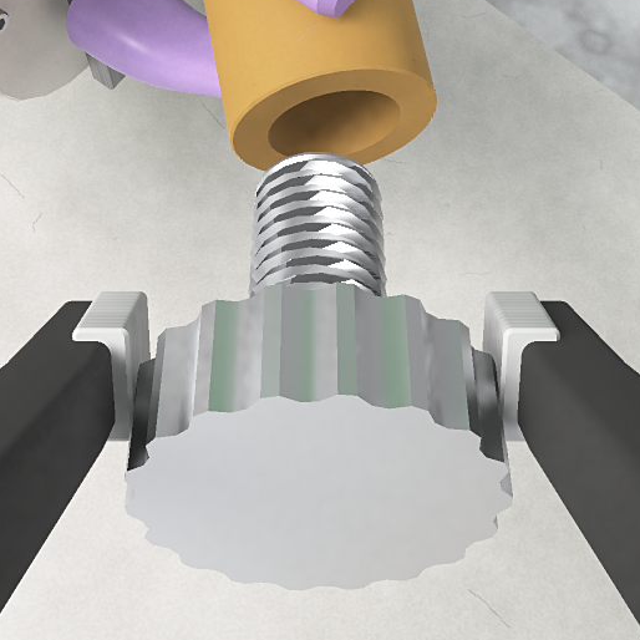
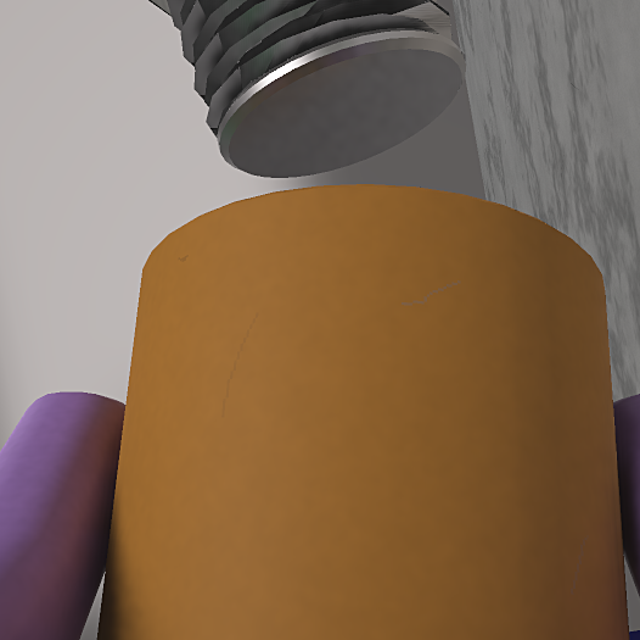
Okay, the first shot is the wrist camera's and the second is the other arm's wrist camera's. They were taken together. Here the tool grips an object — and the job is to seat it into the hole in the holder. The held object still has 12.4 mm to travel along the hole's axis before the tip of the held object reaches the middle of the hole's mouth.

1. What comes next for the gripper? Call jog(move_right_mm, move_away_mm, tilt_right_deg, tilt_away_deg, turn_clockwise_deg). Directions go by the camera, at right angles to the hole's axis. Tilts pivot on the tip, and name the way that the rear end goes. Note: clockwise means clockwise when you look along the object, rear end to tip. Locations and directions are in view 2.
jog(2.4, 5.1, 21, 11, 0)
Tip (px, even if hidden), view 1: [317, 196]
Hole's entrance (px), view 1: [334, 126]
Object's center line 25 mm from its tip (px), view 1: [317, 322]
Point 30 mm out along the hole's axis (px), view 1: [372, 301]
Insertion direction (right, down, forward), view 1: [-0.19, -0.94, 0.28]
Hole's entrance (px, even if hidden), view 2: [372, 302]
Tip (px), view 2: [346, 119]
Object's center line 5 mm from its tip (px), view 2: [324, 60]
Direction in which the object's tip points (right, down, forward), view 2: [0.33, 0.93, -0.18]
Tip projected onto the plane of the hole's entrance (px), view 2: [340, 269]
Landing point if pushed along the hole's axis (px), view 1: [302, 125]
